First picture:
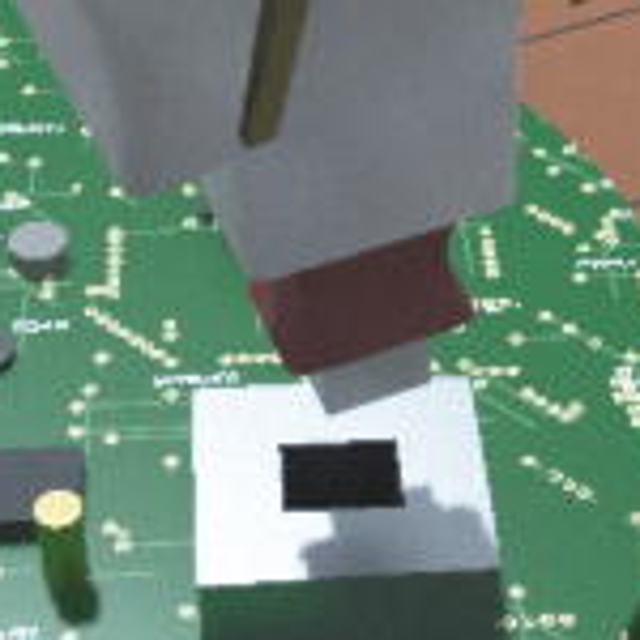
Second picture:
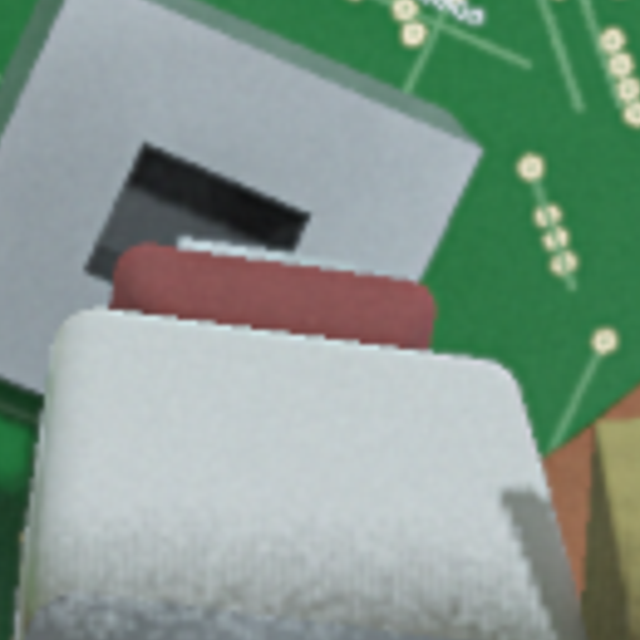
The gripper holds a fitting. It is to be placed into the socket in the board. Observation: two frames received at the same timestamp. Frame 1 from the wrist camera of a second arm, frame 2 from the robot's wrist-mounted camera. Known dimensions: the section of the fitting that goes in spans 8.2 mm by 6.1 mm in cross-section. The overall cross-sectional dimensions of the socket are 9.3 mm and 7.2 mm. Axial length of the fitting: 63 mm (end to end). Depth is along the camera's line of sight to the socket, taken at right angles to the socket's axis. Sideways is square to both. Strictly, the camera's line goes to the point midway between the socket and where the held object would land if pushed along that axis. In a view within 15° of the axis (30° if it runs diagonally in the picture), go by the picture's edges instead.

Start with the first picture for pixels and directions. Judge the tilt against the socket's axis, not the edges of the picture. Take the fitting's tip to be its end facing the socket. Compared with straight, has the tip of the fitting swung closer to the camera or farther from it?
farther
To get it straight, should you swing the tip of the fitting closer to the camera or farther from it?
closer
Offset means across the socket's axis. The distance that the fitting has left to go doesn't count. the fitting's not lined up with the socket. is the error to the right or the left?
to the right
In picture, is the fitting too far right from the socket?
Yes
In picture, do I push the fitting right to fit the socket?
No
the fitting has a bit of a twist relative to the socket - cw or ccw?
ccw
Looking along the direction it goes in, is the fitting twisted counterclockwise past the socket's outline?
Yes.
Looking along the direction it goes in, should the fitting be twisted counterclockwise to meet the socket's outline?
No.
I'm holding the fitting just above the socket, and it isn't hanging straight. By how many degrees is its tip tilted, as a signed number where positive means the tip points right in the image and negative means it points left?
3°
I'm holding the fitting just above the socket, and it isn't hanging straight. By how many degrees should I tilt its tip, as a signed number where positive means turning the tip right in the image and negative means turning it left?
-3°
